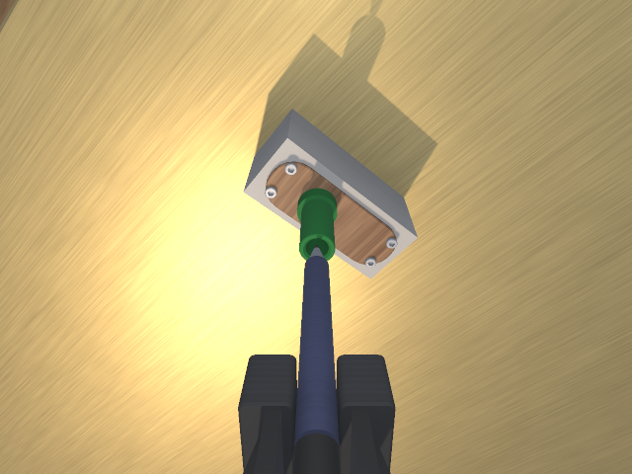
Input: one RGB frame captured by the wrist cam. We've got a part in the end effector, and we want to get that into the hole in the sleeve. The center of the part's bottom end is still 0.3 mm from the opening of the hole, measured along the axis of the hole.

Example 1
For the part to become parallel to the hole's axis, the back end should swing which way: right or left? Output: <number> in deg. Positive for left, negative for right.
0

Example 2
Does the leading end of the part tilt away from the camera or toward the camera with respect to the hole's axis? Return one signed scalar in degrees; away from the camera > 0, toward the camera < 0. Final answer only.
11

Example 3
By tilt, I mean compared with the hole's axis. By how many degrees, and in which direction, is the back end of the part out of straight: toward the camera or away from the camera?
11°, toward the camera

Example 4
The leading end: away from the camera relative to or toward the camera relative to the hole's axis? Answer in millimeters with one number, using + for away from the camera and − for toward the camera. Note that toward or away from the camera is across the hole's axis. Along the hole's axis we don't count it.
-2.2

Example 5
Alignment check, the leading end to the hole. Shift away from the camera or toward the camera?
Away

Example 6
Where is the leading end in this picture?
[316, 245]

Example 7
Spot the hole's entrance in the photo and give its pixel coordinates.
[317, 249]

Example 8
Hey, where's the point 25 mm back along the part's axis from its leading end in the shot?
[316, 273]

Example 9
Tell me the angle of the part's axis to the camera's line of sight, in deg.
24

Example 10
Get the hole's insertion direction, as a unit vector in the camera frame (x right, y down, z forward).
[0.00, -0.55, 0.84]

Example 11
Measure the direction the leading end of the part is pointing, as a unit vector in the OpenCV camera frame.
[0.00, -0.38, 0.92]

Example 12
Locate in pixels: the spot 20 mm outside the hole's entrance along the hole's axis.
[317, 280]

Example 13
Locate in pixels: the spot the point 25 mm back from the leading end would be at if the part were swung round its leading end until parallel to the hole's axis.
[316, 284]

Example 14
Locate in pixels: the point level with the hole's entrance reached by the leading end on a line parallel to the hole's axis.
[316, 245]
